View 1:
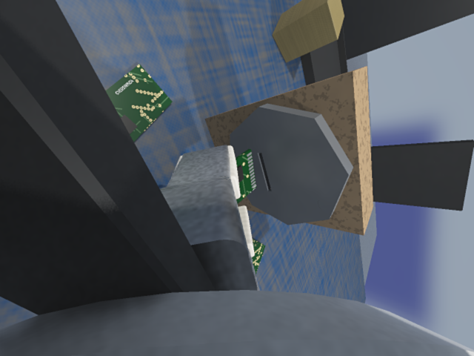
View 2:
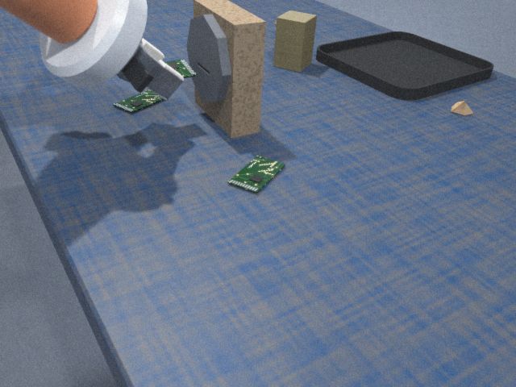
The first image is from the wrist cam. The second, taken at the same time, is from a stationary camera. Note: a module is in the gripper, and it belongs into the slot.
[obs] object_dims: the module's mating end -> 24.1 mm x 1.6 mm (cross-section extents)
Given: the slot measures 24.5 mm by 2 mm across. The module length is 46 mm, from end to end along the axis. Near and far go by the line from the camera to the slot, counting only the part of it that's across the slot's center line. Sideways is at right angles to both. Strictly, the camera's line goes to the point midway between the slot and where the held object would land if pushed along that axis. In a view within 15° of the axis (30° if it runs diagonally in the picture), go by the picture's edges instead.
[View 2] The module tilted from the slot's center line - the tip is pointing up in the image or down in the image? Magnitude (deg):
up, 3°

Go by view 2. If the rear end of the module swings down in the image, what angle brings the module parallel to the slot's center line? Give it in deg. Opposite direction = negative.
-3

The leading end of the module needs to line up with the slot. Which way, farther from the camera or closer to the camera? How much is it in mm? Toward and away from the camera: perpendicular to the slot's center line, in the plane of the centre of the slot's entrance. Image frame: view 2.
closer, 6 mm

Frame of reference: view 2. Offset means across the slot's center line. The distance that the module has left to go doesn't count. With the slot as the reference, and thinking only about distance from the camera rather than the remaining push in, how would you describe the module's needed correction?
Closer to the camera

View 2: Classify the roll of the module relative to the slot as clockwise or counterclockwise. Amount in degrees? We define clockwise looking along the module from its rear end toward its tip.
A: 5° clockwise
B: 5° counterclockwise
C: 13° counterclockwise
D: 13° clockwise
D
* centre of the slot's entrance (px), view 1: [264, 172]
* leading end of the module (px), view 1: [252, 168]
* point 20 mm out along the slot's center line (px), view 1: [244, 189]
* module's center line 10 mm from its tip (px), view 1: [241, 178]
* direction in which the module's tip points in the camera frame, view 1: [0.64, -0.50, 0.58]
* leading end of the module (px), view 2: [190, 67]
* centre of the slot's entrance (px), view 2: [203, 68]
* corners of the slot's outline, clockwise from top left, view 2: [197, 62], [209, 72], [209, 74], [197, 64]
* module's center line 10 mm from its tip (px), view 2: [179, 69]
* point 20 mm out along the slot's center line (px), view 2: [180, 71]
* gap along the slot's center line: 9 mm
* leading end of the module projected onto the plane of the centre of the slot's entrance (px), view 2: [200, 65]
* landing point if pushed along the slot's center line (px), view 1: [261, 162]

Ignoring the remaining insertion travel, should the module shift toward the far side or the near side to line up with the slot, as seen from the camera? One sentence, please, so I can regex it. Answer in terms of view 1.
It should shift toward the far side.

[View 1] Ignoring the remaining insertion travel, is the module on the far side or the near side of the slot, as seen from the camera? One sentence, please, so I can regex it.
It is on the near side.
